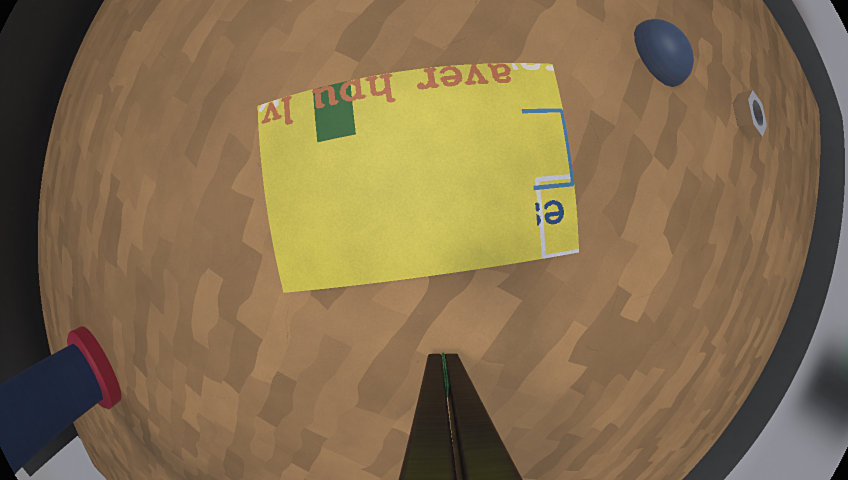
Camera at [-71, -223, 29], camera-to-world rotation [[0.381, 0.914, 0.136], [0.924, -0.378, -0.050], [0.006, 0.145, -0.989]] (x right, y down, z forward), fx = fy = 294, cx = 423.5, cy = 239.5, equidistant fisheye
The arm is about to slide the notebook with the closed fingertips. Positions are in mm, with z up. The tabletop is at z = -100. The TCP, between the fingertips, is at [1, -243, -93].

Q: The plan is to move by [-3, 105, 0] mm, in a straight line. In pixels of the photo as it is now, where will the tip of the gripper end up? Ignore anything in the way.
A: [626, 265]

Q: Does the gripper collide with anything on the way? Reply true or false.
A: false
